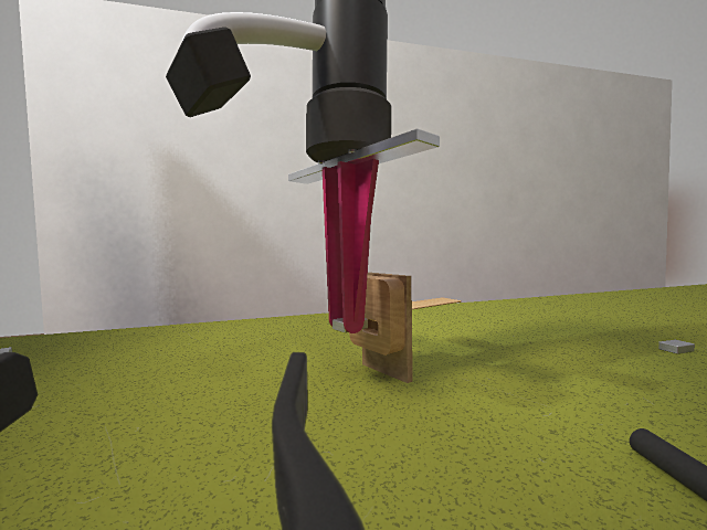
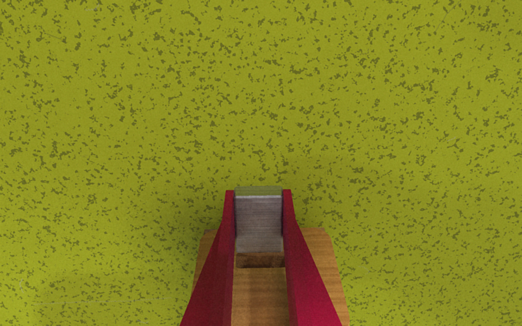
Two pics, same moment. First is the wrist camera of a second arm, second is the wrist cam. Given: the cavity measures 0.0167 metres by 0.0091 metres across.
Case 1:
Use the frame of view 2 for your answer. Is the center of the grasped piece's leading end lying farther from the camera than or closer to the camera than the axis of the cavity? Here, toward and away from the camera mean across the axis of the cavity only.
closer

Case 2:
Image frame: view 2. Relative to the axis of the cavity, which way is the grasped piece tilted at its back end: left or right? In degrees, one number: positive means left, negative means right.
0

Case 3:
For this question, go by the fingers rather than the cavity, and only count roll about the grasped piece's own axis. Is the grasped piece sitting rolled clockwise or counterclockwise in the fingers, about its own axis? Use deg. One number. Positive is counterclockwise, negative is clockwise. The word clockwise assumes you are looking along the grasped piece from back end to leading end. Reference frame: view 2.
0

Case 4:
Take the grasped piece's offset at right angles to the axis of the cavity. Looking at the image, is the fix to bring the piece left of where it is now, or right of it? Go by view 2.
The fix is to bring it right.

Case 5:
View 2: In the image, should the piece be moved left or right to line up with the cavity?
Right
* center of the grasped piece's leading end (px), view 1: (361, 321)
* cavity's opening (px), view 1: (369, 326)
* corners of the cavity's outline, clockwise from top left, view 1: (361, 318), (377, 322), (377, 335), (362, 330)
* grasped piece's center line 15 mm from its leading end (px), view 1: (344, 325)
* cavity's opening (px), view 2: (261, 257)
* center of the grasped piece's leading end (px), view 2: (259, 246)
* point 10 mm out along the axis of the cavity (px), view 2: (261, 232)
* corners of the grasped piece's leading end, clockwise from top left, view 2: (237, 241), (280, 241), (281, 252), (237, 252)
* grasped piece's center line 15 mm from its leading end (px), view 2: (258, 205)
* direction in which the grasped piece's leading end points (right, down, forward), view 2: [0.01, 0.90, 0.44]
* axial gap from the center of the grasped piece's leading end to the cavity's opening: 8 mm
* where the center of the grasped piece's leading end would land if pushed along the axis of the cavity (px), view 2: (259, 266)
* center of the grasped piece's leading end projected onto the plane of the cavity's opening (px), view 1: (370, 319)
